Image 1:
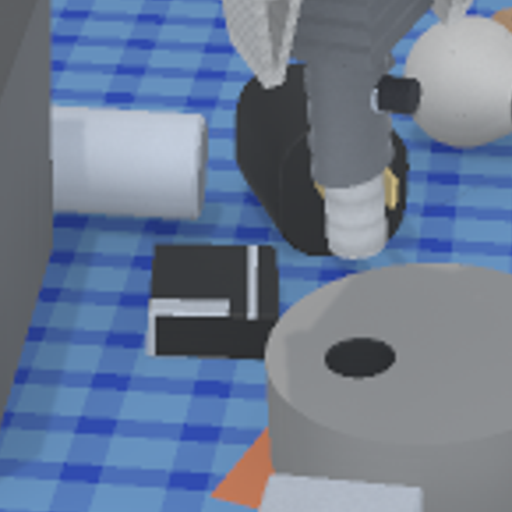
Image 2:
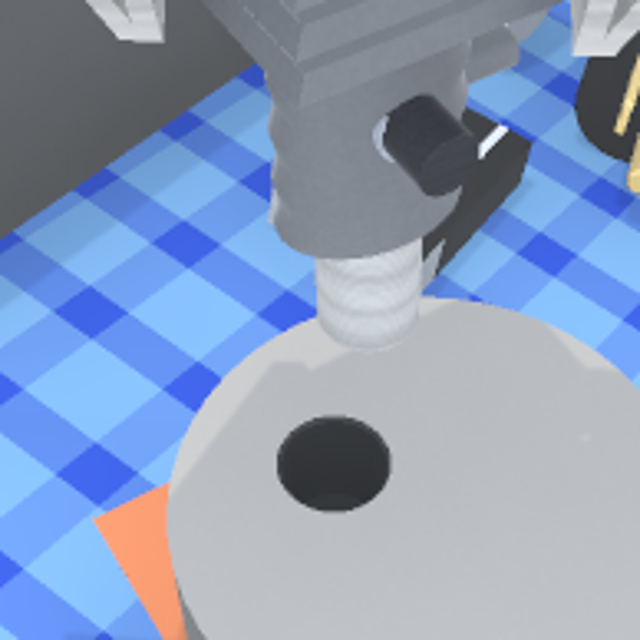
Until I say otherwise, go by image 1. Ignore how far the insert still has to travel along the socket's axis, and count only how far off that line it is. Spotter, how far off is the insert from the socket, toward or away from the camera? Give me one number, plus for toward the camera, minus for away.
-7 mm
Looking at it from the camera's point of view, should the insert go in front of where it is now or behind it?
front
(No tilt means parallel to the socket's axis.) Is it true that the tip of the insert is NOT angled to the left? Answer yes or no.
yes
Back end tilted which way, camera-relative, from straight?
Away from the camera.
